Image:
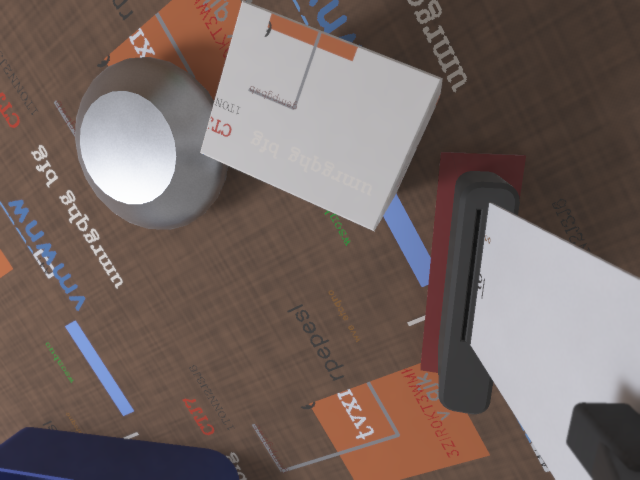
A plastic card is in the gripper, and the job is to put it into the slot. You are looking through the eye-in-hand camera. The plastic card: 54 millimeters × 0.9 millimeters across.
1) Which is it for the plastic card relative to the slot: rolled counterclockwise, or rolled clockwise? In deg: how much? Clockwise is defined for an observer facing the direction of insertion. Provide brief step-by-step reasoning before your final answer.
Across its tip, its midline runs from [472, 341] to [489, 206]
Matched to the slot, that would run from [472, 341] to [489, 206]
So it's rolled about 0°
Final answer: 0°

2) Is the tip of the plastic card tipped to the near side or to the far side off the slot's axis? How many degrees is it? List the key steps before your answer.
Tip at [480, 277]
50 mm back along its center line: [552, 351]
If it were straight, that would be at [501, 344]
The difference has a component of 17.4 px to the far side
At about 3.77 px/mm, that's 17.4 / 3.77 = 4.6 mm
Its back end leans asin(4.6 / 50) = 5° that way, so its tip points to the near side
Final answer: near side, 5°

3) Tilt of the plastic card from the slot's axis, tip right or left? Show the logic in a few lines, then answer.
Tip at [480, 277]
50 mm back along its center line: [552, 351]
If it were straight, that would be at [501, 344]
The difference has a component of 48.6 px right
At about 4.41 px/mm, that's 48.6 / 4.41 = 11.0 mm
Its back end leans asin(11.0 / 50) = 13° that way, so its tip points left
Final answer: left

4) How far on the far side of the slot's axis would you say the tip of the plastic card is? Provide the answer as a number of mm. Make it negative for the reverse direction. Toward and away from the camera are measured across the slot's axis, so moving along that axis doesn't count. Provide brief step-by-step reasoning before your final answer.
Tip at [480, 277], slot at [471, 278]
Gap along the axis ≈ 14.2 mm
Pushed straight in, it lands at [476, 265]
Its miss has a component of 11.6 px to the near side
Scale that way ≈ 2.45 px/mm
Offset = 11.6 / 2.45 = 4.7 mm
Final answer: -4.7

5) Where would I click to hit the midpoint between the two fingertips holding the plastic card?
[627, 424]

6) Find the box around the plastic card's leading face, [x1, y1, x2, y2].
[470, 206, 491, 341]

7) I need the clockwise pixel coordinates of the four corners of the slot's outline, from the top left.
[477, 212], [481, 212], [465, 339], [461, 338]

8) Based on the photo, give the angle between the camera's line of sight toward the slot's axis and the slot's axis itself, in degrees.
20°

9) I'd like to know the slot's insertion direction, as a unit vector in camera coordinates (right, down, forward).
[0.24, -0.25, 0.94]

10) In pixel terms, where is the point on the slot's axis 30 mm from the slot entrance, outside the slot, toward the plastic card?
[478, 308]

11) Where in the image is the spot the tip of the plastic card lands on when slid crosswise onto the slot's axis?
[474, 291]
